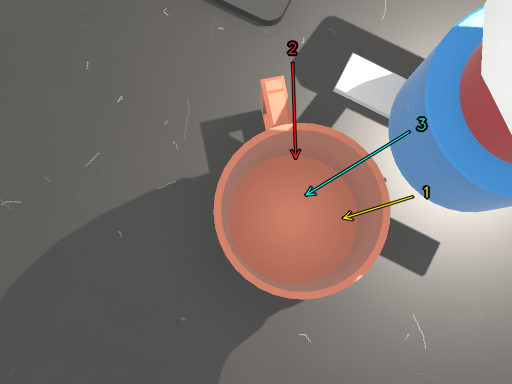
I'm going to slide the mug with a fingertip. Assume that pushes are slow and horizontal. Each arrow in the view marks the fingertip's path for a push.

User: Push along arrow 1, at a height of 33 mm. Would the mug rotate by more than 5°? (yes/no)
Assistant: yes
